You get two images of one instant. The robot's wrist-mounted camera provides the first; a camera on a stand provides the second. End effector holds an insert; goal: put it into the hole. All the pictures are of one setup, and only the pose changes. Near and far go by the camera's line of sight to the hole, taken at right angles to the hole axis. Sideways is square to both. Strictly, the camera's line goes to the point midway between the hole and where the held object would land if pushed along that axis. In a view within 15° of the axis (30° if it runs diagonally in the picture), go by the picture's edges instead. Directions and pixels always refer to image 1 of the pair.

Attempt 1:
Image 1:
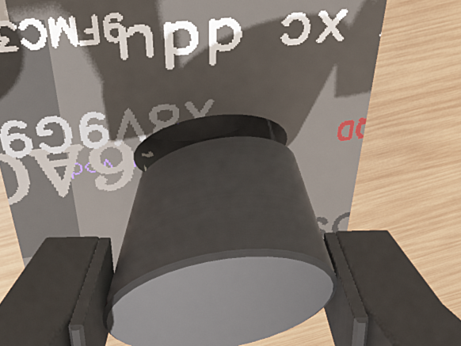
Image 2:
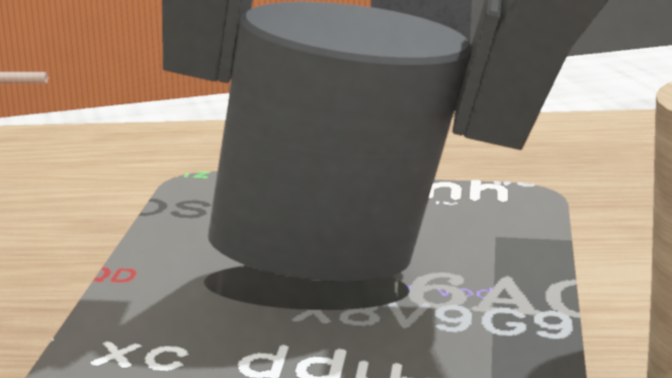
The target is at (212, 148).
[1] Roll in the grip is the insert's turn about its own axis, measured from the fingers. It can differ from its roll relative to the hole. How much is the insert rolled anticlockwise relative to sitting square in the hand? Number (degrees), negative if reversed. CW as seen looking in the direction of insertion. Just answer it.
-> 11.8
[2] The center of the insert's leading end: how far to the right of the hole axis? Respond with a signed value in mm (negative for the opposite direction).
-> -1.3
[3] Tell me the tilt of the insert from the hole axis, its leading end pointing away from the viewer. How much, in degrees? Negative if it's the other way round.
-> 13.9

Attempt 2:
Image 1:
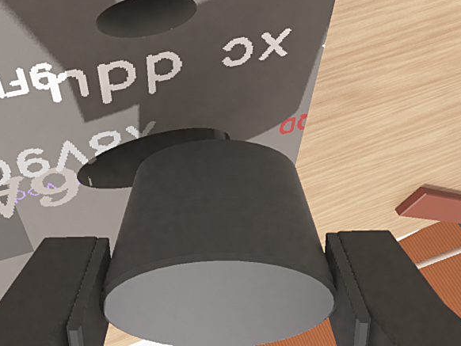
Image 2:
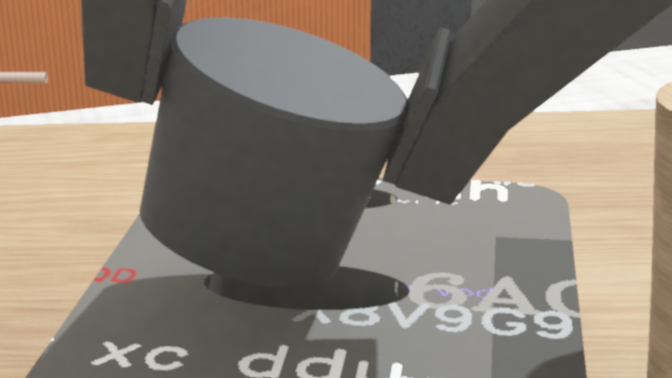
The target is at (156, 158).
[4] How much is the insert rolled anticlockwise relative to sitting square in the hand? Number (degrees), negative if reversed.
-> 0.0
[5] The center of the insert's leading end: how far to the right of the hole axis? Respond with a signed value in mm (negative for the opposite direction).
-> 11.8
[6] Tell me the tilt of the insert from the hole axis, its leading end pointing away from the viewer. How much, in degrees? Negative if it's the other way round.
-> 31.1

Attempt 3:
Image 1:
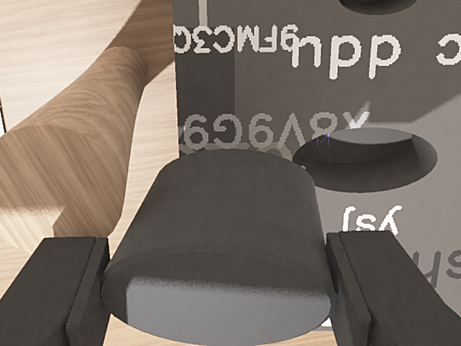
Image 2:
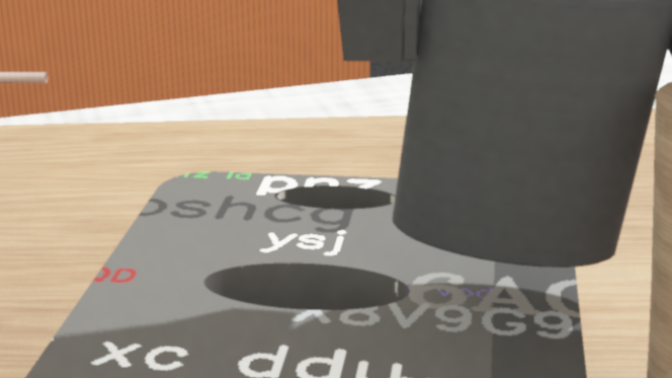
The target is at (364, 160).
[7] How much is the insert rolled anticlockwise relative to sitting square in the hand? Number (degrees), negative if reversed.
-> -0.6
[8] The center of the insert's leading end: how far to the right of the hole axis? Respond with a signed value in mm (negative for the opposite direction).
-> -32.0
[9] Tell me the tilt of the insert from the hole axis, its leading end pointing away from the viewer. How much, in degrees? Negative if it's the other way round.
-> 6.3

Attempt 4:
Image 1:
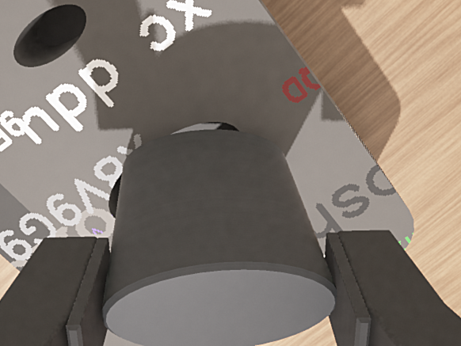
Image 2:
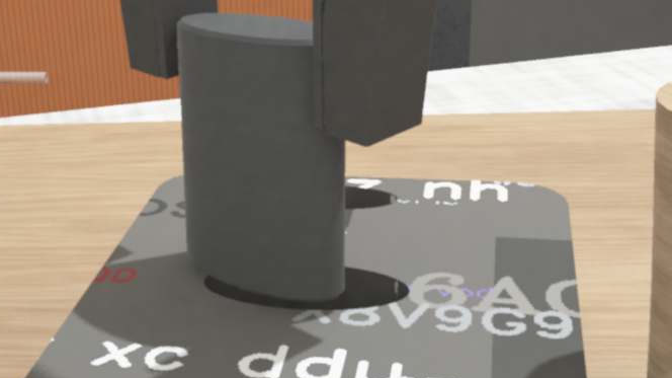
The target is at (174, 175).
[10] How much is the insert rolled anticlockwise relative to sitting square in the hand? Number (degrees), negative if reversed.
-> -0.2
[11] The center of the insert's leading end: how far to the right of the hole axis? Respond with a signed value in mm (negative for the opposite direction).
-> 7.0
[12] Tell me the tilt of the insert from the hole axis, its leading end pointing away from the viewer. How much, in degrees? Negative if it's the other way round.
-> -3.4

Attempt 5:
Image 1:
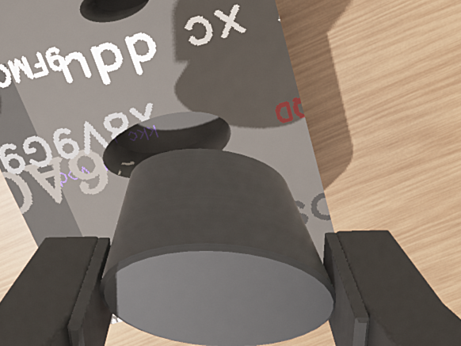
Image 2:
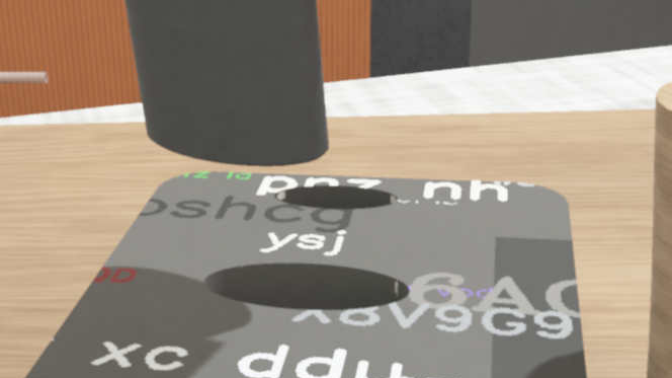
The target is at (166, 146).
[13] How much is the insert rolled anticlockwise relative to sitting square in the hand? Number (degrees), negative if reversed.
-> -8.1
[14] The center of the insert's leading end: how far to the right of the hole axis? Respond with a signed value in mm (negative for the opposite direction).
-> 12.1
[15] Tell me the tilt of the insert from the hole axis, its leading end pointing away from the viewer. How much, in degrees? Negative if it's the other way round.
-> 5.2
